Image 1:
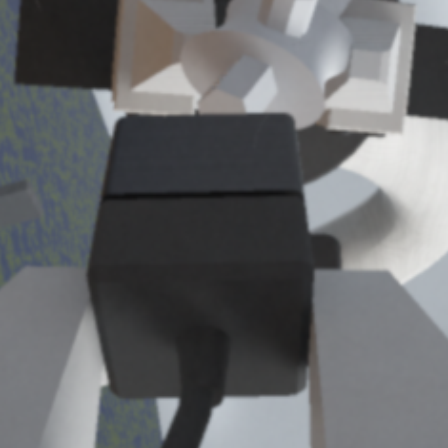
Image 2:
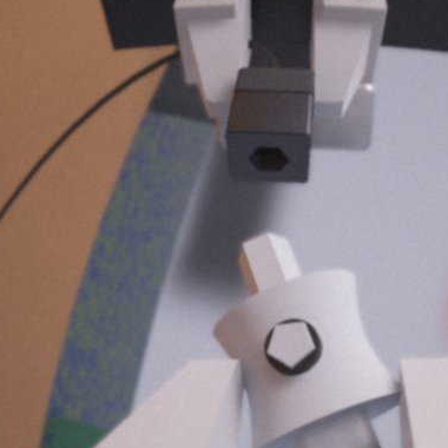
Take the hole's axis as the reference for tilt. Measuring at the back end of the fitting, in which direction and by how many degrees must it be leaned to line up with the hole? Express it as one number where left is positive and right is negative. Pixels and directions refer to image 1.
+21.2°

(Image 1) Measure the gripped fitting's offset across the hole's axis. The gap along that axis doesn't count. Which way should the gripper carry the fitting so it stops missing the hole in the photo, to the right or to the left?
It should carry it to the left.

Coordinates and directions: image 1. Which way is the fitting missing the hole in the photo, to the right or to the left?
It's missing it to the right.

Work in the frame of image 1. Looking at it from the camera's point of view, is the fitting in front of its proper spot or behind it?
behind

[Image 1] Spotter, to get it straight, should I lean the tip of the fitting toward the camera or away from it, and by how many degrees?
Away from the camera, 3.4°

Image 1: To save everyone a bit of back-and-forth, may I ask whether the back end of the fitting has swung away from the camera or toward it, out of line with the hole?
Away
